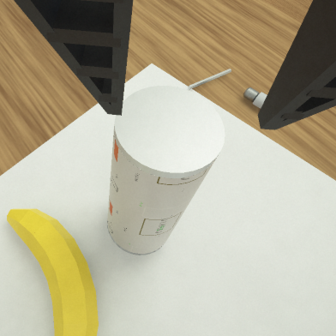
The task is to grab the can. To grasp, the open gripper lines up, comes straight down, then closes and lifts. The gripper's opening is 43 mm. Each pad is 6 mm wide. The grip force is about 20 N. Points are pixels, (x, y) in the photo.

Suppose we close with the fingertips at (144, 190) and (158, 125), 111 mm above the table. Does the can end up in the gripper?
No
